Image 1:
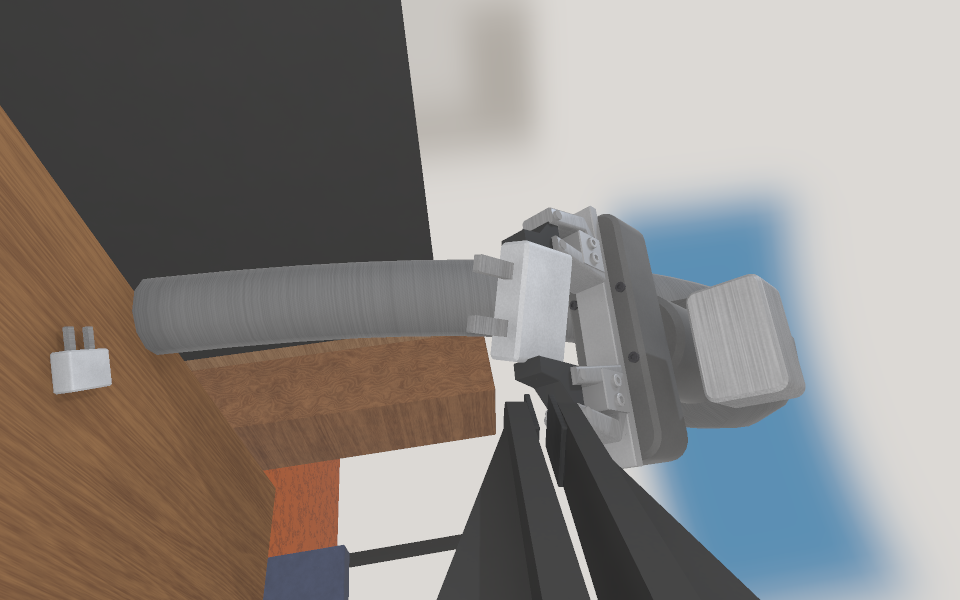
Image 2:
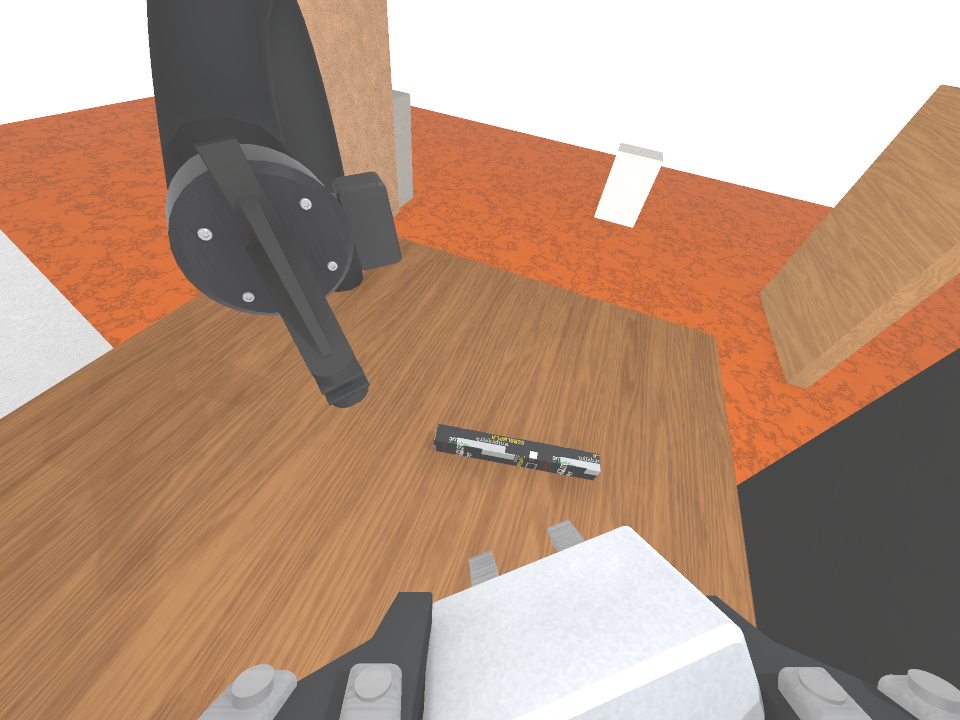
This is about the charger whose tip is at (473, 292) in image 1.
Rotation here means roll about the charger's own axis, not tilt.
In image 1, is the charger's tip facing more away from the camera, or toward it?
Toward

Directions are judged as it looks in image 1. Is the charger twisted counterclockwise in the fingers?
No
